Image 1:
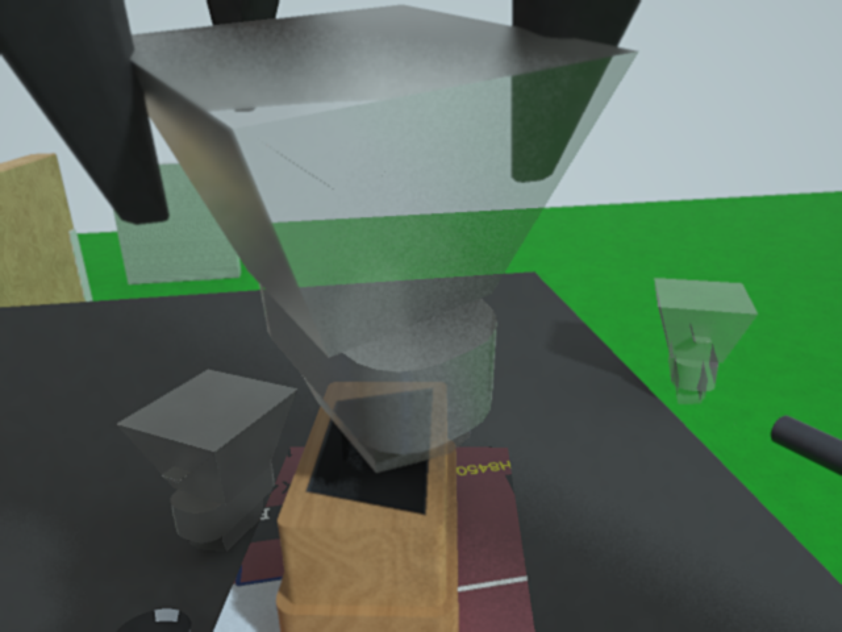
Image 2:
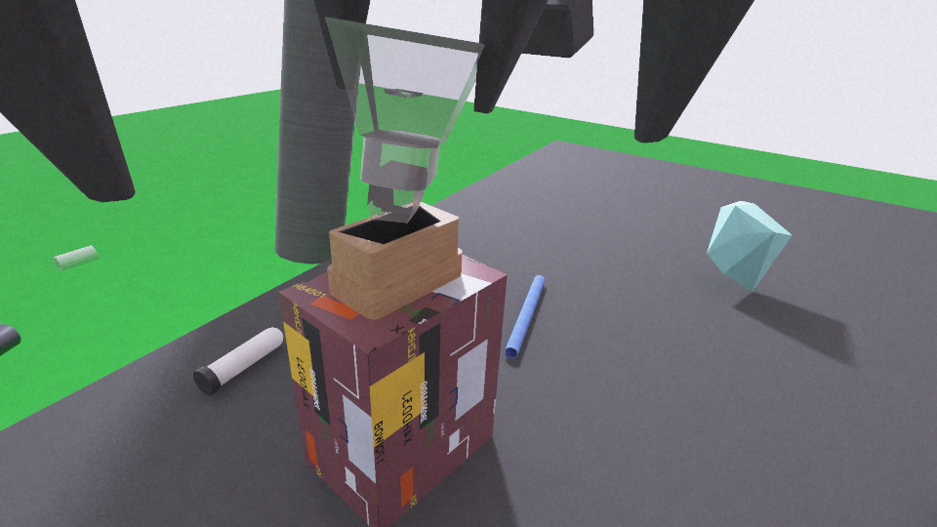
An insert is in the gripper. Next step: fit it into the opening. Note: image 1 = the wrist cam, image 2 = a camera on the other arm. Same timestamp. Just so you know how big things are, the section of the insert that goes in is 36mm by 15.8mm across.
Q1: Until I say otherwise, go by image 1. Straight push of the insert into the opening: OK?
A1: Not yet. Swing the insert's upper end 12° farther from the camera, pivoting on its tip. Turn it 37° clockwise, as seen from its upper end. Then guide it straight in.
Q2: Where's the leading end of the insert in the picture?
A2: (375, 421)
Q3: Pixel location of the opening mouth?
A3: (376, 441)
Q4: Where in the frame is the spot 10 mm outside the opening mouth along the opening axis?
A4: (373, 393)
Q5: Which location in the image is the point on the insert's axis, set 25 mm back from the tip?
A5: (367, 306)
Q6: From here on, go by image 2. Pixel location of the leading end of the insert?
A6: (396, 213)
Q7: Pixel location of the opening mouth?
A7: (396, 224)
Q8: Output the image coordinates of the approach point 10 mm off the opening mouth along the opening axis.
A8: (396, 201)
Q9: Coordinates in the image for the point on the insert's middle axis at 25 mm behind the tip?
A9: (404, 150)
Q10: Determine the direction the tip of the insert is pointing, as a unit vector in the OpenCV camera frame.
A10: [-0.16, 0.93, 0.32]
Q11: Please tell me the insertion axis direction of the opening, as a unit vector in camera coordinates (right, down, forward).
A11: [-0.04, 0.88, 0.48]
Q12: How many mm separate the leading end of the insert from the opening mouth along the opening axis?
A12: 4.5 mm
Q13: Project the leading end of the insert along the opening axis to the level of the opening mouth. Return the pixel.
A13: (396, 224)
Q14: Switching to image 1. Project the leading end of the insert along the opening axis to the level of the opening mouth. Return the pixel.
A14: (376, 441)
